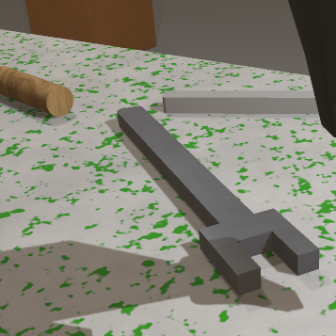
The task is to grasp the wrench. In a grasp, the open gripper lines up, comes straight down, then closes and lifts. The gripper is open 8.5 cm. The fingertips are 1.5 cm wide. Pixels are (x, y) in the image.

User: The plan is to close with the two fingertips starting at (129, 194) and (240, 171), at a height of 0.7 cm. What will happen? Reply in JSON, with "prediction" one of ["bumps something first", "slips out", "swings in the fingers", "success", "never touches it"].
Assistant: {"prediction": "success"}
